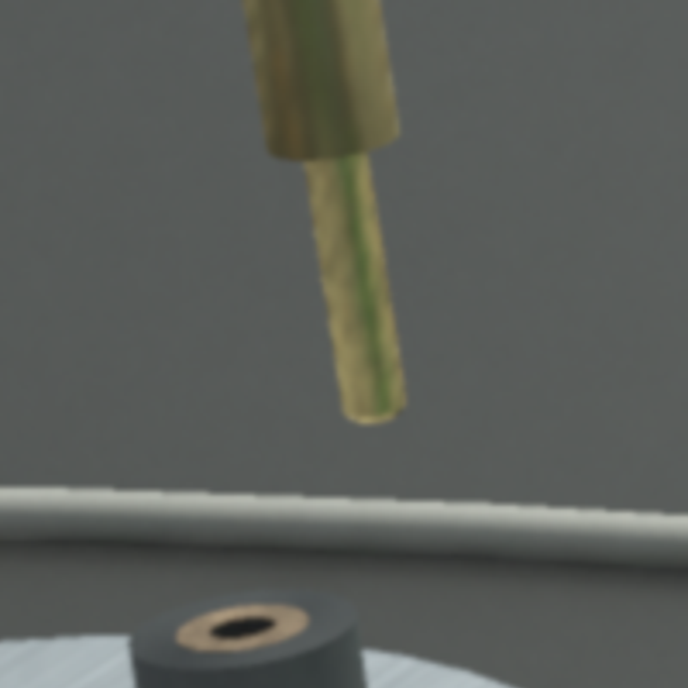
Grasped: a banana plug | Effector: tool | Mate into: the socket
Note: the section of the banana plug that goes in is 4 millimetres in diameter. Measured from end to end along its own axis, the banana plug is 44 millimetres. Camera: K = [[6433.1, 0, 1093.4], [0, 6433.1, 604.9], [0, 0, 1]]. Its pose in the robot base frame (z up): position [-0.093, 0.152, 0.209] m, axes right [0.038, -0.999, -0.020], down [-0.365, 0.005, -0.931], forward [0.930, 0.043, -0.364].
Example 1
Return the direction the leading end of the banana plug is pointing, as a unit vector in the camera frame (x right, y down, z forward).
[0.11, 0.93, 0.35]

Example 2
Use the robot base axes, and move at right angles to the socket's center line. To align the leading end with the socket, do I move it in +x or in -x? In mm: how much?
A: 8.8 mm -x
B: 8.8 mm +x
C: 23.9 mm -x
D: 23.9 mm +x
A

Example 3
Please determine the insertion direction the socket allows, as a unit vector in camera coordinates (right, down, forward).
[0.10, 0.94, 0.33]

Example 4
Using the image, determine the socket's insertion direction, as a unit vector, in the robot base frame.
[-0.03, -0.08, -1.00]

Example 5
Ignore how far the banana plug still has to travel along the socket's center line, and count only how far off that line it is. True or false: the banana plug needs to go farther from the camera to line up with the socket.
False

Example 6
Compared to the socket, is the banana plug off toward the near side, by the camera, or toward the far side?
Toward the far side, 7.0 mm.

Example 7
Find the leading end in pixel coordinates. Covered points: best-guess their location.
(376, 416)

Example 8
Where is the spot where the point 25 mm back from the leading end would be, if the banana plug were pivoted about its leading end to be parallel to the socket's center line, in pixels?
(320, 29)

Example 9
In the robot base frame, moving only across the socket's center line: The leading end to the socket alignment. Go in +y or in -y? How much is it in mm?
+y, 8.5 mm

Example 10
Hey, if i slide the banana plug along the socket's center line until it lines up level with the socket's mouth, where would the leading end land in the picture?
(398, 570)

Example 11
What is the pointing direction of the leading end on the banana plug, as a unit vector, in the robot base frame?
[-0.01, -0.09, -1.00]

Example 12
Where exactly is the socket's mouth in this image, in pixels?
(242, 628)

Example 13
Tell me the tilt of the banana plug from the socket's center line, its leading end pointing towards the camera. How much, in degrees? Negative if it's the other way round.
-1

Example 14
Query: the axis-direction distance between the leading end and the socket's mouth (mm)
10.3 mm

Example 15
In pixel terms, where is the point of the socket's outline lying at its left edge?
(208, 633)

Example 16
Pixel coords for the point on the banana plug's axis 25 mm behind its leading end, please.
(315, 31)
